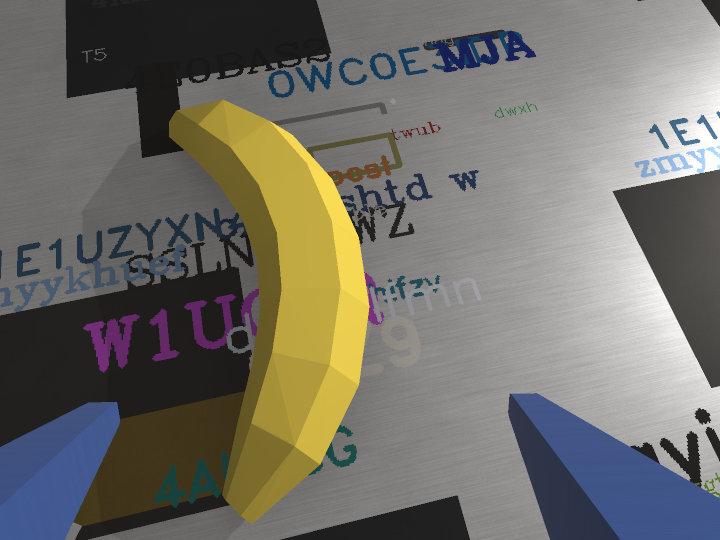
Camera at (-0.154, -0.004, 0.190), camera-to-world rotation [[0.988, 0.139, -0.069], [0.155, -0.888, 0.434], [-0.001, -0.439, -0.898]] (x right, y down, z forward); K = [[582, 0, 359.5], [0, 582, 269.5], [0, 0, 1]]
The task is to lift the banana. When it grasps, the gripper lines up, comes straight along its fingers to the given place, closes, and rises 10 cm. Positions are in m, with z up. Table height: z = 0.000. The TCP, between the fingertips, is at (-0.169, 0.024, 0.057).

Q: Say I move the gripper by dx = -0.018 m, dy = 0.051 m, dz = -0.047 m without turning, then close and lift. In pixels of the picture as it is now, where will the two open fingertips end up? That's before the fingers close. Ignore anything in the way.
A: (170, 286) and (431, 281)

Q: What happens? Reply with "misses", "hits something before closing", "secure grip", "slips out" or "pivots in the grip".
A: secure grip

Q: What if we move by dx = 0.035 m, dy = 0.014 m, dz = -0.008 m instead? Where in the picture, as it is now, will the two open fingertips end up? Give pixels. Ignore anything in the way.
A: (285, 384) and (645, 376)

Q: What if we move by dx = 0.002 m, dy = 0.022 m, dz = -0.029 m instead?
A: (189, 359) and (497, 352)

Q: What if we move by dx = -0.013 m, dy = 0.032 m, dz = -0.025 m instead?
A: (145, 315) and (450, 309)
